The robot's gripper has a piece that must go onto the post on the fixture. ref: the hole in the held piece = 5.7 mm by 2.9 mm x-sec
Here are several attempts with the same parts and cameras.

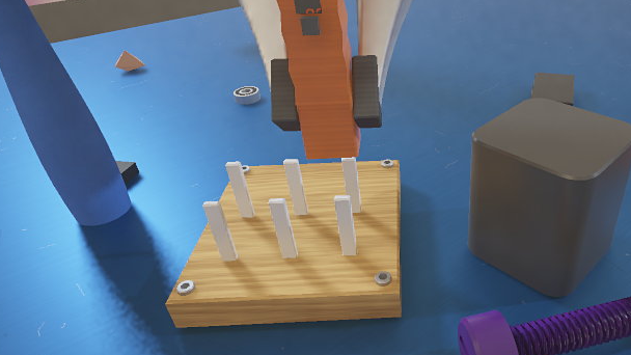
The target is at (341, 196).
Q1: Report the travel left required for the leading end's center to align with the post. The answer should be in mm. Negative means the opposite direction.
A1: 0.0

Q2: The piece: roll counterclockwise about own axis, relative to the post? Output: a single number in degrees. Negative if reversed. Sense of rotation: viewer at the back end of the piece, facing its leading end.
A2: 0

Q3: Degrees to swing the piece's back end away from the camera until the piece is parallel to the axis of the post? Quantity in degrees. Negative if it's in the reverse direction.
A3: 0

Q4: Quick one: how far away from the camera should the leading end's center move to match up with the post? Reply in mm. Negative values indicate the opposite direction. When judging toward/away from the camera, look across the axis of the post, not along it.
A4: 0.0

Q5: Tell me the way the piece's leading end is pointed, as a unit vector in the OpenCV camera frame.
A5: [0.03, 0.82, 0.57]

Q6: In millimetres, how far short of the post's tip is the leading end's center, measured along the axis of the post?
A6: 19.2 mm

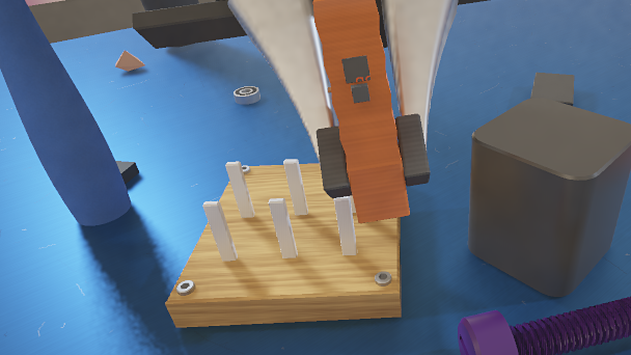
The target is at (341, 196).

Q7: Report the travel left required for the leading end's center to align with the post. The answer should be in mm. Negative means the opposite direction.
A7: +13.0

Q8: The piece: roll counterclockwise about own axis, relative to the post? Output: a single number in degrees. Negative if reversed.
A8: +5

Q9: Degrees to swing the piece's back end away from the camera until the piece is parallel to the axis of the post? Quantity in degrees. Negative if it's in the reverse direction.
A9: -6

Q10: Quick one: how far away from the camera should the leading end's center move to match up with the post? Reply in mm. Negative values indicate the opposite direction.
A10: +14.1

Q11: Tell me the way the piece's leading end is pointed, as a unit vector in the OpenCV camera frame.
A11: [0.12, 0.87, 0.48]

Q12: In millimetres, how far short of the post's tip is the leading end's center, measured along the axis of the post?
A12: 3.4 mm

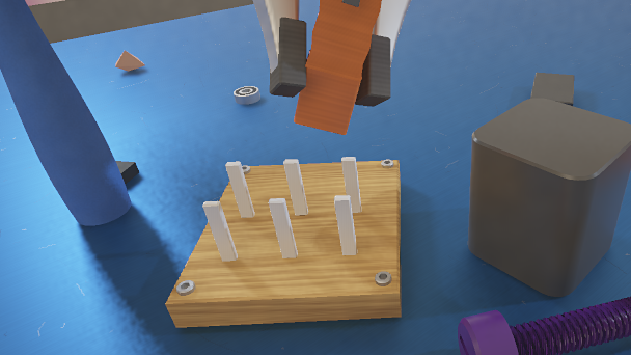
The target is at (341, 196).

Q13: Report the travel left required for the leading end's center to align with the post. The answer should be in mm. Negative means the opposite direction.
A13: -2.6

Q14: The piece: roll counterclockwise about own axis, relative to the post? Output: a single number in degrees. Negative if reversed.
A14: +3

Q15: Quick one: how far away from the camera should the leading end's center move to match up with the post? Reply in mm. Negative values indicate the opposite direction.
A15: -3.4

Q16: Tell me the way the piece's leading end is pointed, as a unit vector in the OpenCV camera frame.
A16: [-0.32, 0.80, 0.51]

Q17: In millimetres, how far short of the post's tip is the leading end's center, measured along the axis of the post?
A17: 27.8 mm

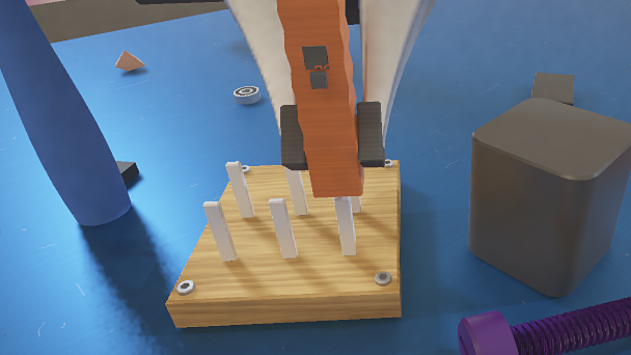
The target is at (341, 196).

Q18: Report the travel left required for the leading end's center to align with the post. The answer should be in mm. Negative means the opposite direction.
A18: 0.0

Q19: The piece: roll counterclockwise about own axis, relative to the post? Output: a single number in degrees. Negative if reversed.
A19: 0

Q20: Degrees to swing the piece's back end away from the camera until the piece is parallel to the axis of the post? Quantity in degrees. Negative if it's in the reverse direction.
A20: 0

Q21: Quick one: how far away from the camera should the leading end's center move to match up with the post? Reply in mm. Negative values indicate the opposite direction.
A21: +0.1

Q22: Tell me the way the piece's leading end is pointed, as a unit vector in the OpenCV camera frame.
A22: [0.03, 0.82, 0.57]

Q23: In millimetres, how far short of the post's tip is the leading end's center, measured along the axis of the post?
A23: 4.6 mm
